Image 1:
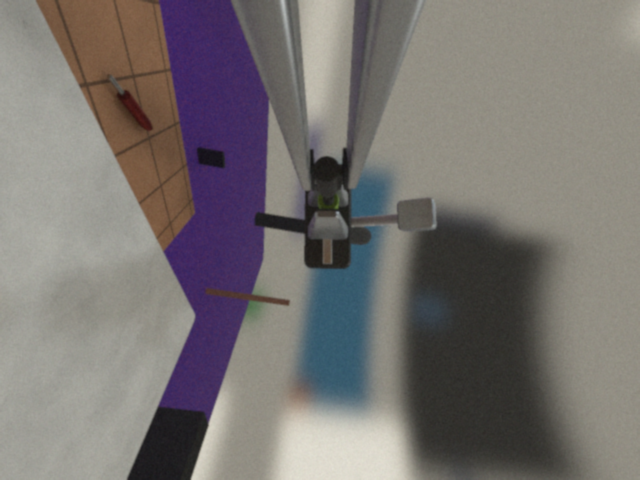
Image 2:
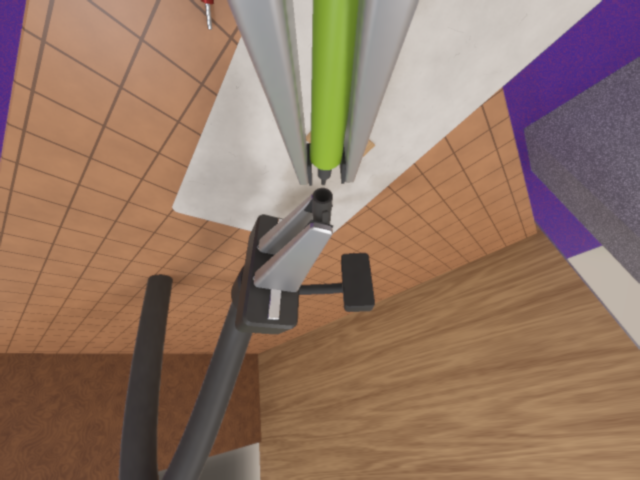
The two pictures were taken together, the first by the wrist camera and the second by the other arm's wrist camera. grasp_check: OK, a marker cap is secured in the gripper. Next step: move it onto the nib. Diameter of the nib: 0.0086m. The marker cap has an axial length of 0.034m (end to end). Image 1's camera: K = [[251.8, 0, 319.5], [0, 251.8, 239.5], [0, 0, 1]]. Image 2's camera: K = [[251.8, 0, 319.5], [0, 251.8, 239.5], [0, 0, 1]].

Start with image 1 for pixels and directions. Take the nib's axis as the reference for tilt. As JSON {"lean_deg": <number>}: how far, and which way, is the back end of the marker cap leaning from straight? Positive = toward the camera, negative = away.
{"lean_deg": 2}
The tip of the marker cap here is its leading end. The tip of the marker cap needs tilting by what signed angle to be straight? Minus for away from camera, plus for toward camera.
+2°
